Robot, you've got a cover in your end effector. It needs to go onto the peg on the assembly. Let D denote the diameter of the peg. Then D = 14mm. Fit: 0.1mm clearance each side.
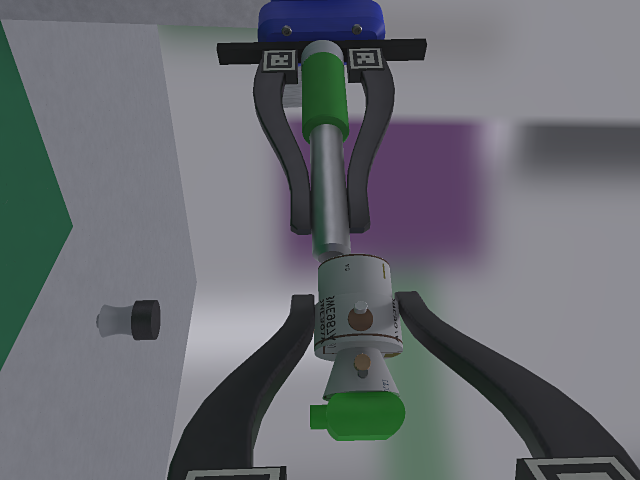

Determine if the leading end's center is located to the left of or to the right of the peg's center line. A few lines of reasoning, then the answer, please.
Leading end at (353, 268), peg at (331, 258)
Gap along the axis ≈ 3.5 mm
Pushed straight on, it lands at (352, 260)
Its miss has a component of 20.9 px to the right
Scale that way ≈ 2.78 px/mm
Offset = 20.9 / 2.78 = 7.5 mm
Answer: Right
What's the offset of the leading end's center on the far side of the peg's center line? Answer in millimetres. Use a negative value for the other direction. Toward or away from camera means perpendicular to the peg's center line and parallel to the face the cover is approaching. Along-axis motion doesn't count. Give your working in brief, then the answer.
Leading end at (353, 268), peg at (331, 258)
Gap along the axis ≈ 3.5 mm
Pushed straight on, it lands at (352, 260)
Its miss has a component of 3.1 px further from the camera
Scale that way ≈ 1.44 px/mm
Offset = 3.1 / 1.44 = 2.2 mm
Answer: 2.2
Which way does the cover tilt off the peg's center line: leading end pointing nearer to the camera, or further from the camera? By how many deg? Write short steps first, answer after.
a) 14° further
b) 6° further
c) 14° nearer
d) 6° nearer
Leading end at (353, 268)
50 mm back along its center line: (362, 416)
If it were straight, that would be at (364, 413)
The difference has a component of 4.4 px further from the camera
At about 0.81 px/mm, that's 4.4 / 0.81 = 5.4 mm
Its tail end leans asin(5.4 / 50) = 6° that way, so its leading end points nearer to the camera
Answer: d
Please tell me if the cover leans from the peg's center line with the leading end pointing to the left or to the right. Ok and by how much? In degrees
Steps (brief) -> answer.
Leading end at (353, 268)
50 mm back along its center line: (362, 416)
If it were straight, that would be at (364, 413)
The difference has a component of 2.1 px to the left
At about 3.3 px/mm, that's 2.1 / 3.3 = 0.6 mm
Its tail end leans asin(0.6 / 50) = 1° that way, so its leading end points to the right
Answer: 1° right
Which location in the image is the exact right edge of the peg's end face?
(345, 257)
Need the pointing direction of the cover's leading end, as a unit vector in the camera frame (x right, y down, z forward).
[-0.02, -0.89, 0.46]
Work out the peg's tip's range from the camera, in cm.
17.0 cm
